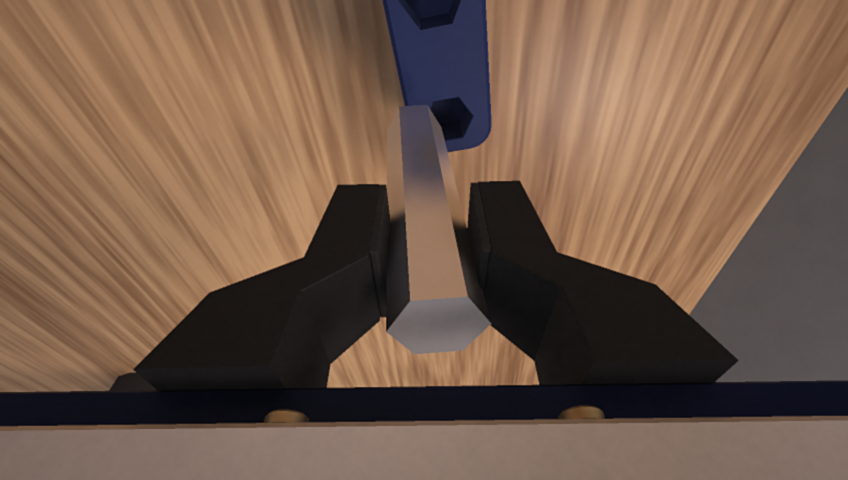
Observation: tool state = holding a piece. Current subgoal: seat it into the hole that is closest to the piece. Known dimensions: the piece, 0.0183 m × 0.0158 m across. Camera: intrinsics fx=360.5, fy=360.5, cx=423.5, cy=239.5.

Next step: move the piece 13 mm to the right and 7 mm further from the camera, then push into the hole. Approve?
No. Swing the piece's tail end 3° to the left, pivoting on its leading end. Turn it 8° anticlockwise, as seen from its tail end. Then make that move, and guide it straight in.

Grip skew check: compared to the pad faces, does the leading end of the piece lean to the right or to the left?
Left

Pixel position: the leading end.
[414, 129]

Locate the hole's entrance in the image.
[448, 120]

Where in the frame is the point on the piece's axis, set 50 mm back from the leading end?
[425, 221]

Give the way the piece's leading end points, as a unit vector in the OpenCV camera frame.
[-0.07, -0.66, 0.75]

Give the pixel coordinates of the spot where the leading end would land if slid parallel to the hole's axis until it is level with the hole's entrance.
[413, 107]
